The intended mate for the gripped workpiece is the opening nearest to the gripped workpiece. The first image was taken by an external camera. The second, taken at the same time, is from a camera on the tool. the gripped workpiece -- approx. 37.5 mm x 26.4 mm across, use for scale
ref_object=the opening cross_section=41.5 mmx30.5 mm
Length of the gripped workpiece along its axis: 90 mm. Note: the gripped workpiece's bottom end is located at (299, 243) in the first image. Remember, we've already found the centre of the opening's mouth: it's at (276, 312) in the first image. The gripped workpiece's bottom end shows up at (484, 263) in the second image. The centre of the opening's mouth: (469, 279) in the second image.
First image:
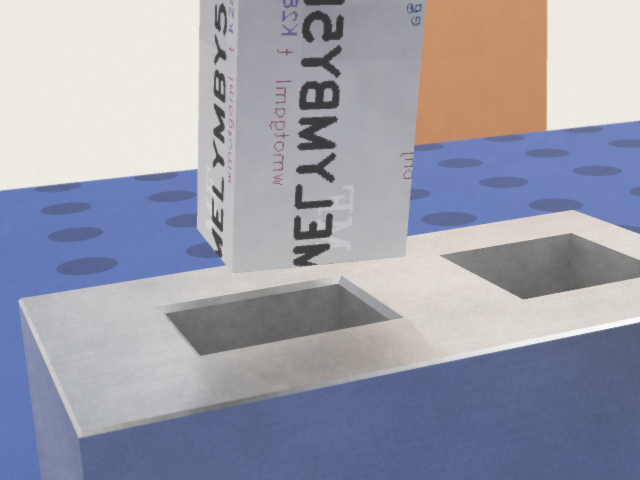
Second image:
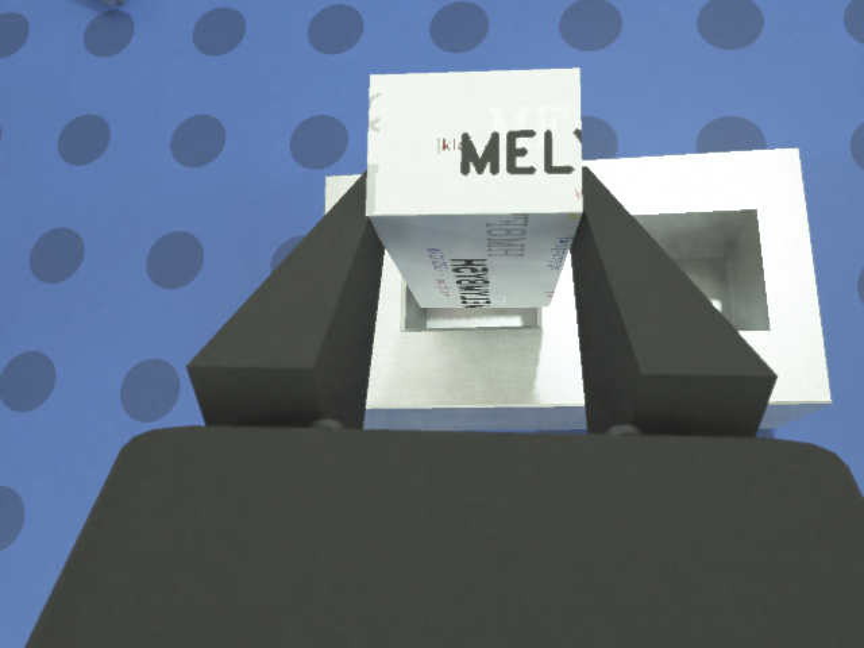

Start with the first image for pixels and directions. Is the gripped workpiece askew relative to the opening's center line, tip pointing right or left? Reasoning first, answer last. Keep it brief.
Tip at (299, 243)
30 mm back along its center line: (305, 104)
If it were straight, that would be at (291, 102)
The difference has a component of 13.7 px right
At about 4.89 px/mm, that's 13.7 / 4.89 = 2.8 mm
Its back end leans asin(2.8 / 30) = 5° that way, so its tip points left
Answer: left
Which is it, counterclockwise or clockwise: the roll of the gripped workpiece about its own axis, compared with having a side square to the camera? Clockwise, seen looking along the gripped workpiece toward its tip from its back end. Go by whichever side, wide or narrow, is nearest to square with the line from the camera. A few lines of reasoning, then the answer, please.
Across its tip, its midline runs from (213, 250) to (379, 235)
Square to the camera, that would run from (210, 239) to (387, 246)
So it's rolled about 21° counterclockwise
Answer: counterclockwise
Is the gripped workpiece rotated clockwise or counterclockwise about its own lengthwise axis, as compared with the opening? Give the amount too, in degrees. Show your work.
Across its tip, its midline runs from (213, 250) to (379, 235)
Matched to the opening, that would run from (214, 250) to (378, 235)
So it's rolled about 1° clockwise
Answer: 1 degree clockwise
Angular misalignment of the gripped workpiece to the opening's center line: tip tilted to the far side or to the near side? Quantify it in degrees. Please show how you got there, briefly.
Tip at (299, 243)
30 mm back along its center line: (305, 104)
If it were straight, that would be at (291, 102)
The difference has a component of 1.8 px to the near side
At about 0.75 px/mm, that's 1.8 / 0.75 = 2.4 mm
Its back end leans asin(2.4 / 30) = 5° that way, so its tip points to the far side
Answer: 5 degrees to the far side
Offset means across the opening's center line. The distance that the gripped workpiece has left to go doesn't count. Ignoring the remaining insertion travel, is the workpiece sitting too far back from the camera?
Yes.
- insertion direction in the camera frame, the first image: [0.05, 0.96, 0.27]
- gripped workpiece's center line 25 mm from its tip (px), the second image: (482, 240)
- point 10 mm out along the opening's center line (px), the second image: (466, 268)
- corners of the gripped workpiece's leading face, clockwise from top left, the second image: (422, 221), (548, 219), (549, 307), (421, 307)
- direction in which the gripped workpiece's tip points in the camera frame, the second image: [0.09, 0.16, 0.98]
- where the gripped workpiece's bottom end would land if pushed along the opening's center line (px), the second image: (488, 279)
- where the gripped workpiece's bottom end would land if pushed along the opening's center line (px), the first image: (302, 307)
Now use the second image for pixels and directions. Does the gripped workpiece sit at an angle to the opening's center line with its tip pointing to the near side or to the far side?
far side
